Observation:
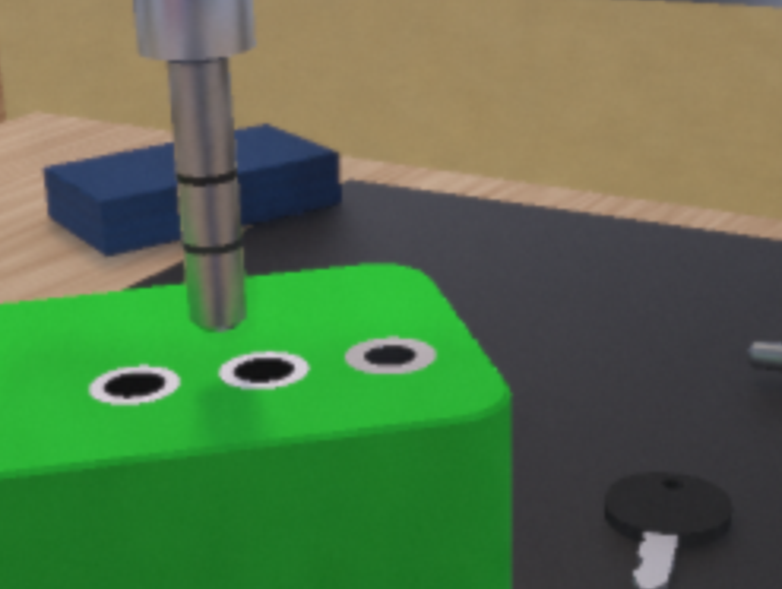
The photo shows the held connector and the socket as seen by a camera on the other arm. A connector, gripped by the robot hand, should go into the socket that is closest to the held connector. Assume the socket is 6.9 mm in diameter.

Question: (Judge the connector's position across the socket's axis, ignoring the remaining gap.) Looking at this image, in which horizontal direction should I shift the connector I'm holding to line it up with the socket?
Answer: To the right.
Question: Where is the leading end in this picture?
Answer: [218, 324]
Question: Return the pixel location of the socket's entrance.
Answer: [263, 370]
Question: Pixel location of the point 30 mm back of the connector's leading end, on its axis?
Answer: [196, 48]
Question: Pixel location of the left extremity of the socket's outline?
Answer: [232, 372]
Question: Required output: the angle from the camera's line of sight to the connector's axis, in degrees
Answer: 68°
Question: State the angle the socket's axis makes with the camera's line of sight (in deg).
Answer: 66°
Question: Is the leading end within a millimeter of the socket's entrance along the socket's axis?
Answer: no
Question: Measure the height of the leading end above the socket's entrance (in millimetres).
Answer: 5.9 mm
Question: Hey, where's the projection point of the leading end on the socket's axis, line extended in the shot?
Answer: [260, 320]
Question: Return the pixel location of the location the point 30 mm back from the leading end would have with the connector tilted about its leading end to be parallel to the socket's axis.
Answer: [196, 48]
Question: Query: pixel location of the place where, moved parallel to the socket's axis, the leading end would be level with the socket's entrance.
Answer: [222, 374]
